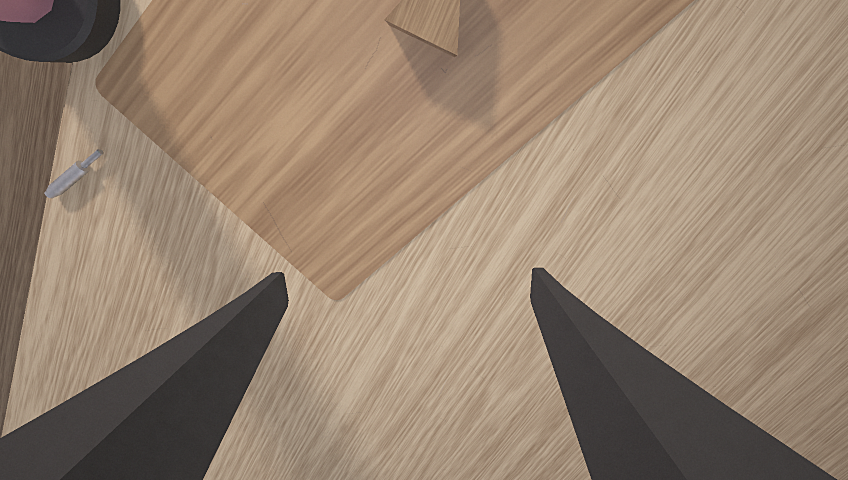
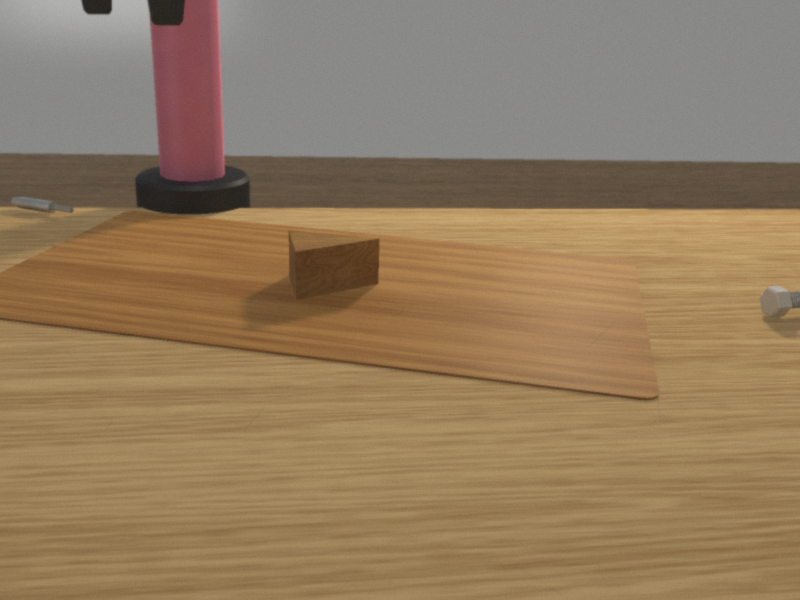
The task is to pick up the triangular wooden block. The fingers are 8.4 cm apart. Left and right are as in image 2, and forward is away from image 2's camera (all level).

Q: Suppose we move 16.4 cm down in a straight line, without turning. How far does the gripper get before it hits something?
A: About 15.1 cm
